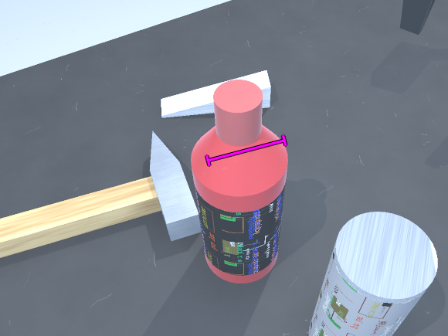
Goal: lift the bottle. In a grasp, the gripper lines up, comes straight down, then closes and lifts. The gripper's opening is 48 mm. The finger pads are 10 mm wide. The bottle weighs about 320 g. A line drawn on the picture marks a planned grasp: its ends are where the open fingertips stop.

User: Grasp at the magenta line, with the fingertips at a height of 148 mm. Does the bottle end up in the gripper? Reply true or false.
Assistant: false
